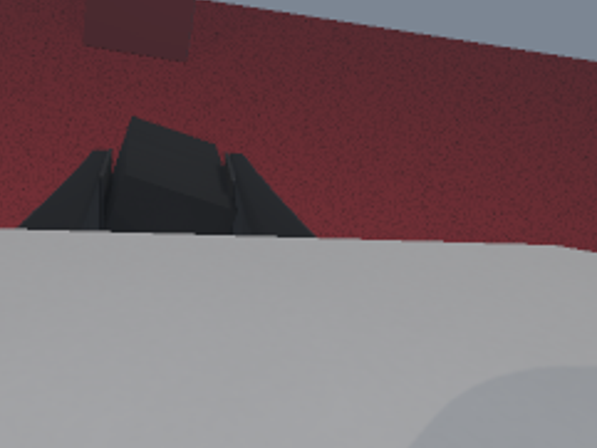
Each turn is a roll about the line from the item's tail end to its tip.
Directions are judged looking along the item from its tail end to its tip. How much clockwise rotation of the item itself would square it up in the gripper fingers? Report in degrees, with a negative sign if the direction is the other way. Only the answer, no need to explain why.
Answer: -18
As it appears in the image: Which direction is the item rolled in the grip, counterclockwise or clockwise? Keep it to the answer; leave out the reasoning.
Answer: clockwise
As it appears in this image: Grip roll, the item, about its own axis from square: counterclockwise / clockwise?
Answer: clockwise
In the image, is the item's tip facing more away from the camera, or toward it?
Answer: away
